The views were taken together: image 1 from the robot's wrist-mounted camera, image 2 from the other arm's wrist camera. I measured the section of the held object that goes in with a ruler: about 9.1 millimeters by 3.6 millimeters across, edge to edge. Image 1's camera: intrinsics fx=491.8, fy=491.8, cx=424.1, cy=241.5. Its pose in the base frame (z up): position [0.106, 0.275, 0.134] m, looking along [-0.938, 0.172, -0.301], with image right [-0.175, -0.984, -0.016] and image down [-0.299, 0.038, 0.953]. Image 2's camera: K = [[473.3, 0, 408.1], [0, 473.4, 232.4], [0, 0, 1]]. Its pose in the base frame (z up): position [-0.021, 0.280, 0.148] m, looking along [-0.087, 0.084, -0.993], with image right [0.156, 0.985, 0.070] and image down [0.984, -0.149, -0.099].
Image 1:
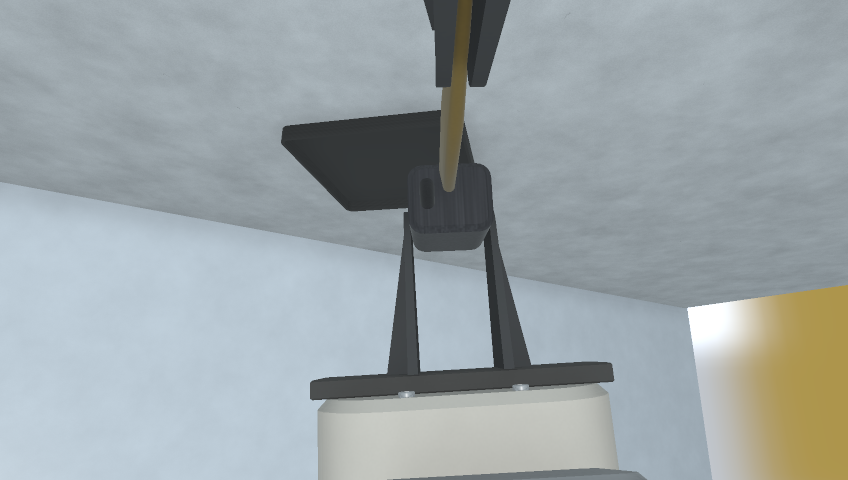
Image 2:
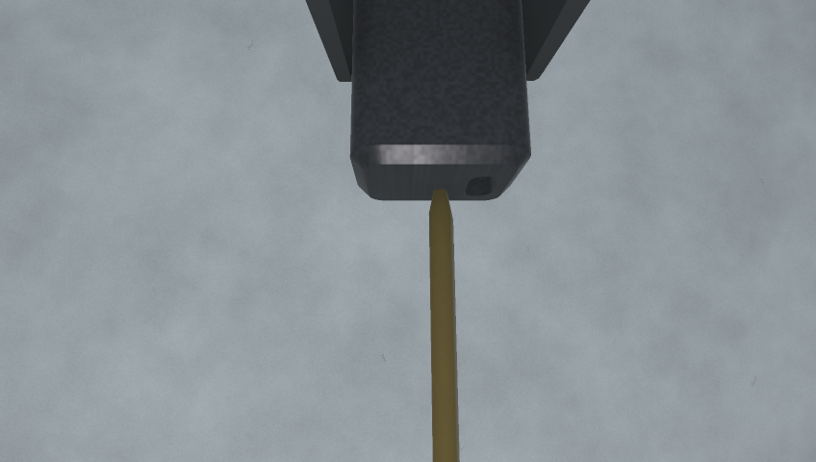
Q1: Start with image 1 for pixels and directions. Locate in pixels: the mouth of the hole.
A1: (427, 193)

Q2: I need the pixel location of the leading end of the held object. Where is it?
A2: (446, 182)

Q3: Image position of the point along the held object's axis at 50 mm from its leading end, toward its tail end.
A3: (452, 109)

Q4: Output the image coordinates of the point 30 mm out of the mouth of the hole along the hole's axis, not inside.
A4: (425, 159)

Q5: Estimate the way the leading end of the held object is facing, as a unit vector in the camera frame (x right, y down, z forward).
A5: [0.02, 0.19, 0.98]

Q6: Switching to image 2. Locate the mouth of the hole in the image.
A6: (480, 186)

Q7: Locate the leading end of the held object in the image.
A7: (441, 193)

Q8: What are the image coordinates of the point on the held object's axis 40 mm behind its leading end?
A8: (446, 447)

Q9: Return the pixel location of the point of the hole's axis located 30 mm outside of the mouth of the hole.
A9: (488, 378)

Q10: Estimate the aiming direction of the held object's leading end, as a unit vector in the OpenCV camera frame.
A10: [-0.01, -0.98, 0.21]

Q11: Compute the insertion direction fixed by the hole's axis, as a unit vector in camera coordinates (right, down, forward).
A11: [0.00, -0.98, 0.22]

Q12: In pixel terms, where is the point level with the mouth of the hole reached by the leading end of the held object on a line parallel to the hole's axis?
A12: (440, 193)

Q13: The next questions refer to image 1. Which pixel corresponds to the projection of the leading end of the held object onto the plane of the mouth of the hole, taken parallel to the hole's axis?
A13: (446, 182)

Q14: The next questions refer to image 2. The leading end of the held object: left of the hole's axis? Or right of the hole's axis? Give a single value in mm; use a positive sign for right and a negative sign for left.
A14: -6.6

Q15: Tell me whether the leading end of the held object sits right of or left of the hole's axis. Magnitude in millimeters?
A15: left, 6.6 mm

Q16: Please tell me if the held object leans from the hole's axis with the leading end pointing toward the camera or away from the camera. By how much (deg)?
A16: 0°

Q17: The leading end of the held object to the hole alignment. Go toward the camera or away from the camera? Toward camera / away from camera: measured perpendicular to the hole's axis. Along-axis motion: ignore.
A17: toward

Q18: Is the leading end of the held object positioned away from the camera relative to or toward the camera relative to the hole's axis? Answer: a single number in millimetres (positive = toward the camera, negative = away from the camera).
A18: -2.6

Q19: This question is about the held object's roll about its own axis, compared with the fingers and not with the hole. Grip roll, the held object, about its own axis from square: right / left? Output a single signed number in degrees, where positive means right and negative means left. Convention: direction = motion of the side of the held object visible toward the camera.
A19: -12

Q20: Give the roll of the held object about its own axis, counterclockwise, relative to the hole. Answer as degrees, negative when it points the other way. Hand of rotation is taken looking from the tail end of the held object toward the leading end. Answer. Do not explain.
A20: 10
